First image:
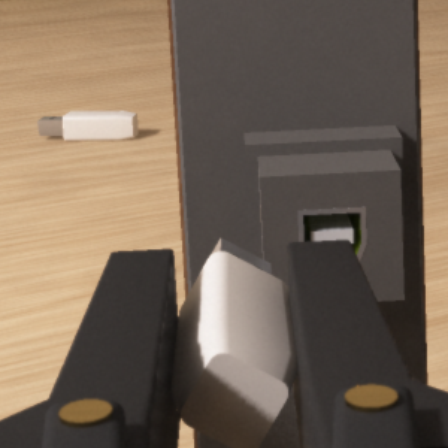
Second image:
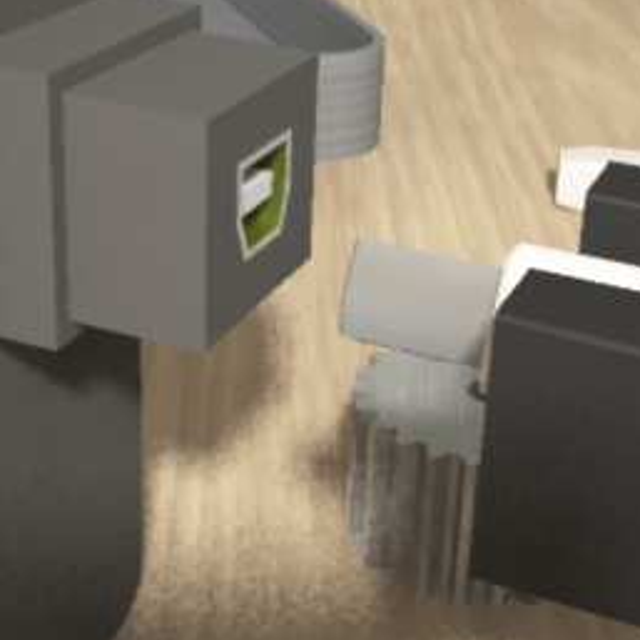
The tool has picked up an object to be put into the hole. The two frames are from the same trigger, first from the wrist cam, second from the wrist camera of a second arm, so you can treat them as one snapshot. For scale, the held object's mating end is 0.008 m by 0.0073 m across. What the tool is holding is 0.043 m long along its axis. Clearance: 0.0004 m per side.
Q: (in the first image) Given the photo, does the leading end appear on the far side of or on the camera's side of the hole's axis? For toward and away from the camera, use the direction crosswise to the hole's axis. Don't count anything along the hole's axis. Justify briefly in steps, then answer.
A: The first image: leading end at (233, 271), hole at (332, 239)
The second image: leading end at (360, 291), hole at (264, 196)
Let g be the gap along the axis, d the offset away from the first image's camera, and s the offset to the right in the first image
s ≈ -15.1 mm
In the first image it looks 1.0 mm out along the axis: 0.31 g + 0.94 d + 0.12 s = 1.0
In the second image it looks 8.6 mm out along the axis: 0.92 g + 0.2 d + 0.34 s = 8.6
Solving: g = 15.4 mm, d = -2.1 mm
Answer: Camera's side
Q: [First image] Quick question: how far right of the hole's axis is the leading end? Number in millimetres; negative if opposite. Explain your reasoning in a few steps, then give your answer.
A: Leading end at (233, 271), hole at (332, 239)
Gap along the axis ≈ 15.5 mm
Pushed straight in, it lands at (233, 238)
Its miss has a component of 98.6 px left
Scale that way ≈ 6.53 px/mm
Offset = 98.6 / 6.53 = 15.1 mm
Answer: -15.1
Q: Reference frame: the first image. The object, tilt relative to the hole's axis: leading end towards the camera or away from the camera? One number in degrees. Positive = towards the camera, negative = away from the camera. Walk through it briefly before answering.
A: Leading end at (233, 271)
30 mm back along its center line: (234, 355)
If it were straight, that would be at (234, 355)
The difference has a component of 0.0 px away from the camera
At about 8.02 px/mm, that's 0.0 / 8.02 = 0.0 mm
Its rear end leans asin(0.0 / 30) = 0° that way
Answer: 0
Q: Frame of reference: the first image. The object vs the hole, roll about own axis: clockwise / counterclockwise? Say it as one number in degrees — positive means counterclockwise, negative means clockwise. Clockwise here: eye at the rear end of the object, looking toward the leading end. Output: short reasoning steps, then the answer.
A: Across its leading end, its midline runs from (208, 258) to (258, 284)
Matched to the hole, that would run from (205, 273) to (261, 270)
So it's rolled about 32° clockwise
Answer: -32
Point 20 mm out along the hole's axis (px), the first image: (344, 283)
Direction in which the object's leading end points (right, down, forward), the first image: [-0.01, -0.18, 0.98]
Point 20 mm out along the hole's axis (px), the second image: (477, 241)
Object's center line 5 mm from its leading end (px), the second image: (421, 305)
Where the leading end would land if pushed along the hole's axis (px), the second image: (178, 251)
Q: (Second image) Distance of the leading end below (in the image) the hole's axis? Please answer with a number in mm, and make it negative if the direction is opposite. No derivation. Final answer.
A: 5.9
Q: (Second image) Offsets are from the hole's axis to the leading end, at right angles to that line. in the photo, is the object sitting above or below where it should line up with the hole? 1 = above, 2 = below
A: 2
